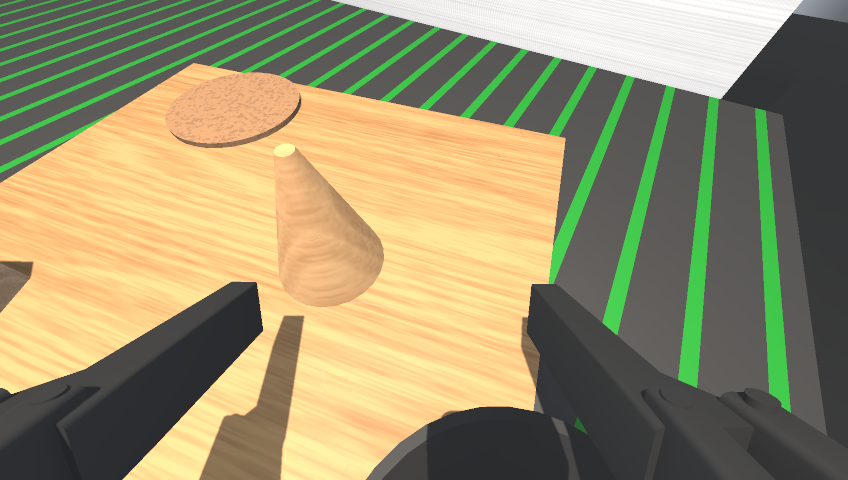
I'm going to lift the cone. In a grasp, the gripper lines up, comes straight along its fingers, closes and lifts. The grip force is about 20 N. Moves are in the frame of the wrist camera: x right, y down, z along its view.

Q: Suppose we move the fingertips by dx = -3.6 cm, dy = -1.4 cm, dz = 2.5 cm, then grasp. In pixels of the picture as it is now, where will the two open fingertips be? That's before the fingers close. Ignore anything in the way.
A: (209, 264) and (429, 266)

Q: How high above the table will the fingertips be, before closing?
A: 2.1 cm

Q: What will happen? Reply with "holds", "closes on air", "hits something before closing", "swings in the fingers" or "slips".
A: slips

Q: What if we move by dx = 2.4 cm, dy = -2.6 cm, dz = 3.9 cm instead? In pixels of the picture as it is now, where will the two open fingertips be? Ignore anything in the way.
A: (351, 238) and (551, 239)

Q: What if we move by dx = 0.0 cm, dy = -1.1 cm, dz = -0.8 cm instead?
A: (247, 279) and (537, 281)

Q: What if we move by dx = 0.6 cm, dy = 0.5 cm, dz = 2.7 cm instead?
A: (304, 305) and (521, 306)

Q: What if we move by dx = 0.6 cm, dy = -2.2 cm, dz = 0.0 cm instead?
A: (277, 246) and (545, 248)

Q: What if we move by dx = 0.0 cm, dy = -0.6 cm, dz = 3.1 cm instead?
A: (294, 279) and (506, 280)

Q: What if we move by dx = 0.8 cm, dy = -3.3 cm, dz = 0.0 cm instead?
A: (282, 216) and (550, 218)
